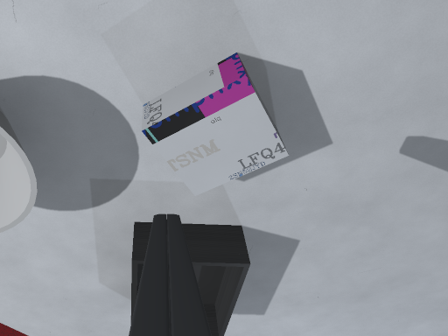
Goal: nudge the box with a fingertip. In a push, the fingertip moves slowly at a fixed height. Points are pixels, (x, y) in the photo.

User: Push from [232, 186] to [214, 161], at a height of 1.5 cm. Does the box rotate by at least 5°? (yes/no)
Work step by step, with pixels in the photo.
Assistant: In the photo, it goes mostly up.
The center of mass is at [214, 129].
The push's line passes left of the center of mass.
Pushing up, left of the center of mass, turns it clockwise.
Answer: yes
